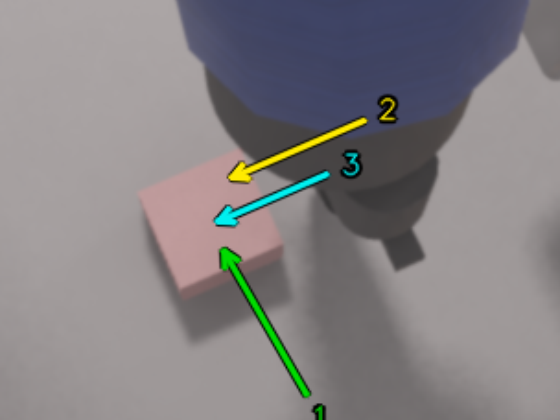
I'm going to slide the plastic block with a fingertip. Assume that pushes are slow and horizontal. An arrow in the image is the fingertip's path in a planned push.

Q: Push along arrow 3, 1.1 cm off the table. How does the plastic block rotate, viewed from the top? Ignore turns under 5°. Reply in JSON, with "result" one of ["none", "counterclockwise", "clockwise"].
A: {"result": "none"}
